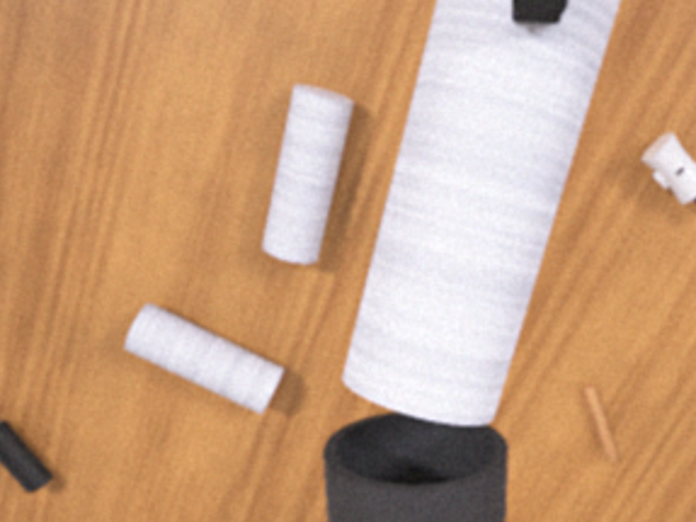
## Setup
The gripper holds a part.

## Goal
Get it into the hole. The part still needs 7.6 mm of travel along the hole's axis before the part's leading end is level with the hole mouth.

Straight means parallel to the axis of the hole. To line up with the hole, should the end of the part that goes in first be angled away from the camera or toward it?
away

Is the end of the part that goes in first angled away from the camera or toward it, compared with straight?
toward

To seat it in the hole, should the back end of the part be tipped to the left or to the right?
left

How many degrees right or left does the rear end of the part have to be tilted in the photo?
16° left.

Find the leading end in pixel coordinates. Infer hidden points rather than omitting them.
(418, 395)

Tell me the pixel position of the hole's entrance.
(416, 446)

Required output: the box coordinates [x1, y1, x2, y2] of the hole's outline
[335, 415, 496, 484]

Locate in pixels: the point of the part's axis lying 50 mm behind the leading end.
(510, 64)

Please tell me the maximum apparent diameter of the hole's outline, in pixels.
161 px

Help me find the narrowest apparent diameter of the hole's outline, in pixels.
70 px

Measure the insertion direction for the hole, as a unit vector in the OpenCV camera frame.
[0.00, 0.92, 0.40]

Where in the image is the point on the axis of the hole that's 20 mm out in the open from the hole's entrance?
(414, 324)

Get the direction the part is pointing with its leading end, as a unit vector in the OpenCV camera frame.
[-0.27, 0.93, 0.25]

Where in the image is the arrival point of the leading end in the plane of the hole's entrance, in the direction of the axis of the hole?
(419, 440)
